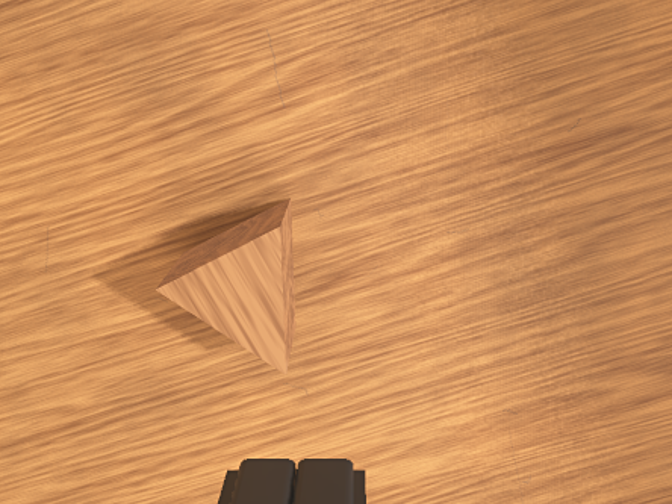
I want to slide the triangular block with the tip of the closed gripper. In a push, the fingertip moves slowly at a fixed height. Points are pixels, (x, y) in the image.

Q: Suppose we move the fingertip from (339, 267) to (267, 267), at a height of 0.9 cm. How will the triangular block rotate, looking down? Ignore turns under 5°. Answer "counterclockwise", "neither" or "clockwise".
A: neither
